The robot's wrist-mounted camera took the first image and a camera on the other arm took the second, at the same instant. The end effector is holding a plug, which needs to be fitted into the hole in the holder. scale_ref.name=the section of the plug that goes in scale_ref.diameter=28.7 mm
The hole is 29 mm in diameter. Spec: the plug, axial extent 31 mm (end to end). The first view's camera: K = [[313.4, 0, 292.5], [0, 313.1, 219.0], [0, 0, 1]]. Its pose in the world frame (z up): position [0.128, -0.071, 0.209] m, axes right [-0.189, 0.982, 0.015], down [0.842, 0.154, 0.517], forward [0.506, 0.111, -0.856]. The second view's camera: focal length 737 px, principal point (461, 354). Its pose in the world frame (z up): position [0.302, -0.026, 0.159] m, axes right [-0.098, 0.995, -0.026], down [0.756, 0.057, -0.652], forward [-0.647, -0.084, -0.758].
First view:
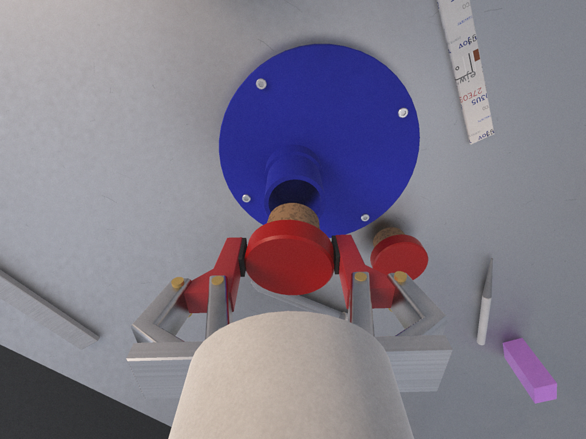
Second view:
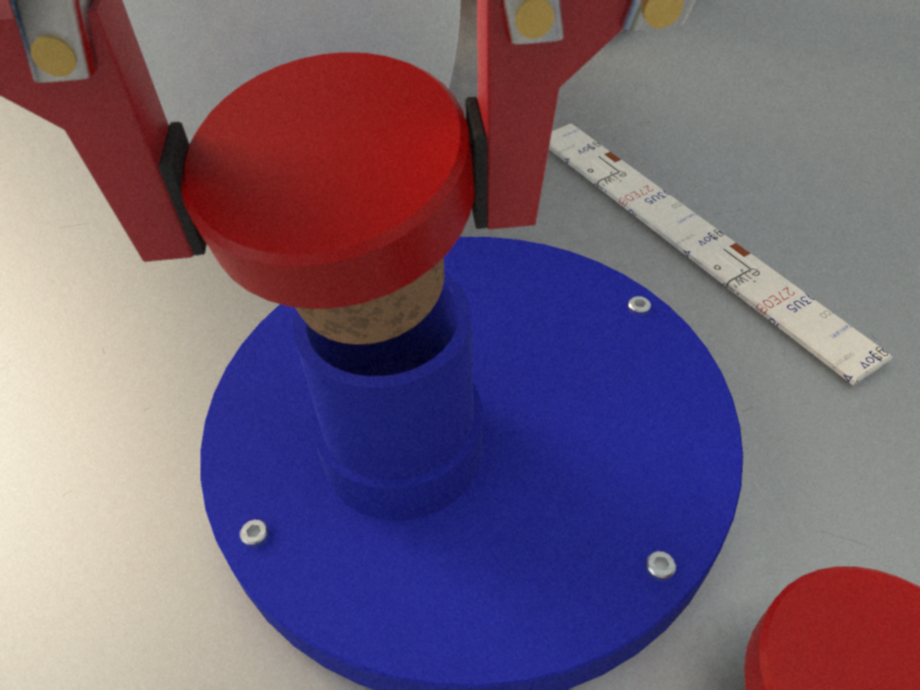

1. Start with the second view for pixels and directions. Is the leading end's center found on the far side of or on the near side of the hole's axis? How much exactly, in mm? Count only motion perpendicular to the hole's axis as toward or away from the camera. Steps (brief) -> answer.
The second view: leading end at (368, 278), hole at (382, 317)
The first view: leading end at (293, 223), hole at (294, 203)
Let g be the gap along the axis, d the offset away from the second view's camera, and s the offset to the right in the second view
s ≈ -1.3 mm
In the second view it looks 6.9 mm out along the axis: 0.7 g + 0.72 d = 6.9
In the first view it looks 9.9 mm out along the axis: 0.47 g - 0.88 d - 0.05 s = 9.9
Solving: g = 13.8 mm, d = -3.8 mm
So: 3.8 mm to the near side
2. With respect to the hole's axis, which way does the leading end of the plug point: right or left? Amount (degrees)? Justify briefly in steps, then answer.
Leading end at (368, 278)
30 mm back along its center line: (323, 149)
If it were straight, that would be at (343, 124)
The difference has a component of 22.7 px left
At about 7.22 px/mm, that's 22.7 / 7.22 = 3.1 mm
Its tail end leans asin(3.1 / 30) = 6° that way, so its leading end points right
So: 6° right
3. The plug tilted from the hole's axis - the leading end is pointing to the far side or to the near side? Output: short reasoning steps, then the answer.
Leading end at (368, 278)
30 mm back along its center line: (323, 149)
If it were straight, that would be at (343, 124)
The difference has a component of 18.9 px to the near side
At about 3.99 px/mm, that's 18.9 / 3.99 = 4.7 mm
Its tail end leans asin(4.7 / 30) = 9° that way, so its leading end points to the far side
So: far side
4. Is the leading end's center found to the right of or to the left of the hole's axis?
left
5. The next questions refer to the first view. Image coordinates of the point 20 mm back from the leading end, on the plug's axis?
(290, 251)
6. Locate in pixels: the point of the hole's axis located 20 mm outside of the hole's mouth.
(295, 223)
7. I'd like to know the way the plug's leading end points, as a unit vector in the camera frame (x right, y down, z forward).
[0.07, -0.65, 0.75]
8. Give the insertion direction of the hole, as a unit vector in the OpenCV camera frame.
[-0.02, -0.52, 0.86]
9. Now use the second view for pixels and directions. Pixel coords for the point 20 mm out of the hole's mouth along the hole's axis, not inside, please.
(369, 235)
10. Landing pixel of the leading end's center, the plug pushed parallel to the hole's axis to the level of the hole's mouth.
(377, 332)
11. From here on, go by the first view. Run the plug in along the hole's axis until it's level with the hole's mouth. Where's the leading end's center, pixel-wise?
(293, 210)
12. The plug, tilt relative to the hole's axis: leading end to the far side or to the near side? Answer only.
near side
